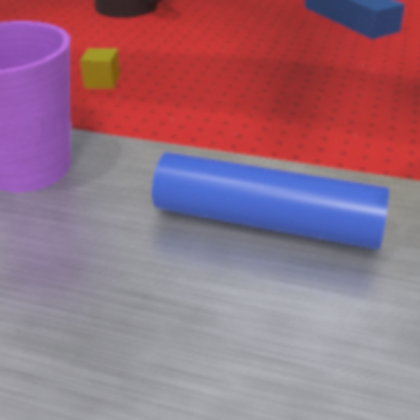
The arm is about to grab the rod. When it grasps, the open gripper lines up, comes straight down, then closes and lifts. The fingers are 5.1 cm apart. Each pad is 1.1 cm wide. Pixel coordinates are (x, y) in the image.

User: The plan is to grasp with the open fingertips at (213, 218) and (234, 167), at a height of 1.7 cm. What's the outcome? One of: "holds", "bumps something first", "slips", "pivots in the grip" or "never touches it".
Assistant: holds
